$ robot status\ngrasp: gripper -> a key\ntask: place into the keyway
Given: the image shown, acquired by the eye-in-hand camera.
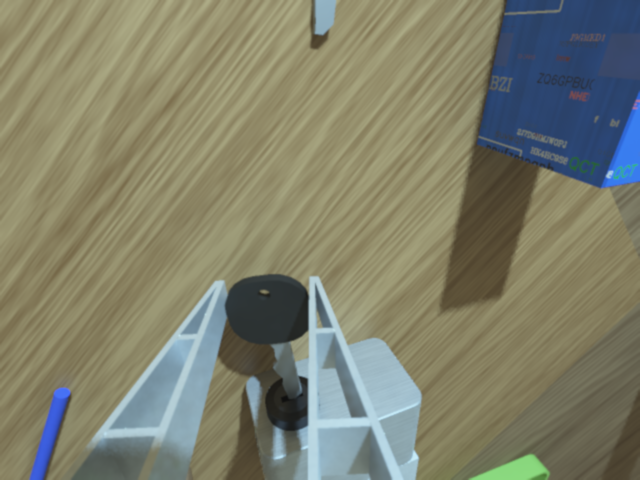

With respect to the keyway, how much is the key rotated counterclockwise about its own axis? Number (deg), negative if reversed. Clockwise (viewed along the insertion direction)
-19

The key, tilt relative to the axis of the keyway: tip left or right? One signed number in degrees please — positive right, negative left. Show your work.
Tip at (292, 396)
50 mm back along its center line: (266, 298)
If it were straight, that would be at (280, 294)
The difference has a component of 14.3 px left
At about 3.16 px/mm, that's 14.3 / 3.16 = 4.5 mm
Its rear end leans asin(4.5 / 50) = 5° that way, so its tip points right
=> 5
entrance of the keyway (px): (292, 396)
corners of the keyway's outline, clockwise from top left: (280, 397), (301, 390), (303, 395), (282, 403)
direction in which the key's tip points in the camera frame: [0.13, 0.84, 0.52]

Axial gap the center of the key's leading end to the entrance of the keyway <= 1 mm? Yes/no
yes
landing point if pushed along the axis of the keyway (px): (292, 396)
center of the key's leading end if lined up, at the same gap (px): (291, 396)
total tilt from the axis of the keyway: 5°
